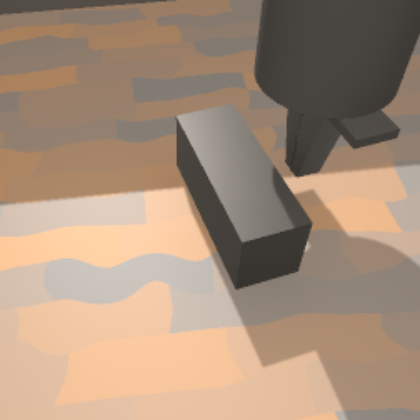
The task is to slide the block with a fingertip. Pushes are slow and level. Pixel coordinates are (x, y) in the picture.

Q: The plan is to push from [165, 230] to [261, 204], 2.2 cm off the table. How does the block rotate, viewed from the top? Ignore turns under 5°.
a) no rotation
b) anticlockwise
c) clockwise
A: b
